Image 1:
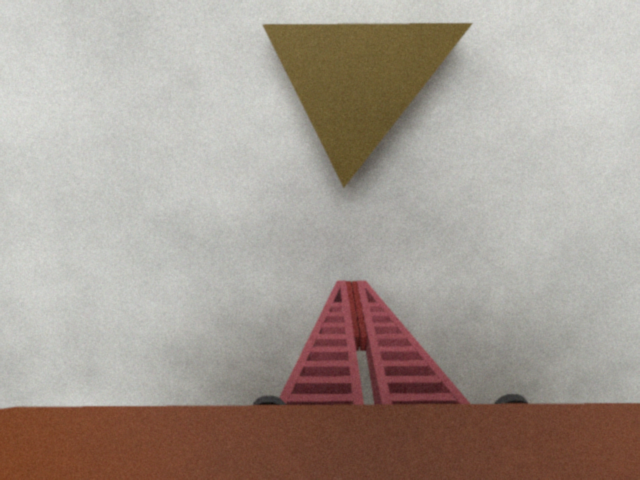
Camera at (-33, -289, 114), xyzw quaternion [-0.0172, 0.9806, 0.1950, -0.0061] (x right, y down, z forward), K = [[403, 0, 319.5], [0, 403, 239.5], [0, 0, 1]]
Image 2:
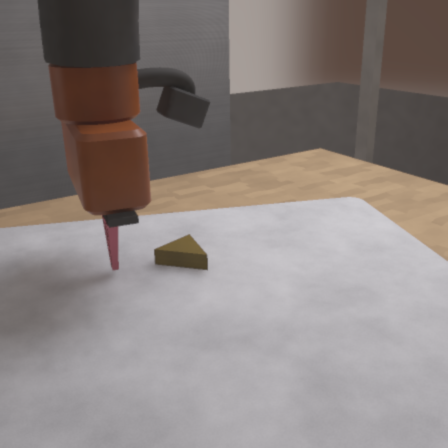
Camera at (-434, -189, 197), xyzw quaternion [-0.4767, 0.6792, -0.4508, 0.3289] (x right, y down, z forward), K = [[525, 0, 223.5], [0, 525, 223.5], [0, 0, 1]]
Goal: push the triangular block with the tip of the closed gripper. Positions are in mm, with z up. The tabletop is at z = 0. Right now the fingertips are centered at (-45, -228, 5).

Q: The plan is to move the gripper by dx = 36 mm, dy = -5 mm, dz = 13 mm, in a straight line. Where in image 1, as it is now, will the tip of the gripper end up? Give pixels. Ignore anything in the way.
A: (225, 291)

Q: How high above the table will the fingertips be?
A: 18 mm

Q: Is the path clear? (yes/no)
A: yes

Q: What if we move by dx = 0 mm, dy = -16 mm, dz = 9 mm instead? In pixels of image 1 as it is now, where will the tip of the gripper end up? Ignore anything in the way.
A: (357, 252)
